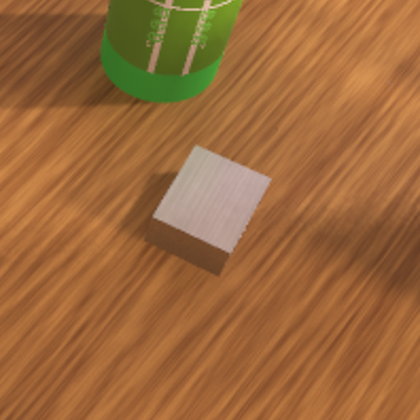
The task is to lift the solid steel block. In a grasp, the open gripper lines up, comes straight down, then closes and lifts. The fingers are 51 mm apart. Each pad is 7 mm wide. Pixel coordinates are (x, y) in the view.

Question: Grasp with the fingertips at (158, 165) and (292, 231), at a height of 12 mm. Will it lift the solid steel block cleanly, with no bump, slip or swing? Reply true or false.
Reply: true
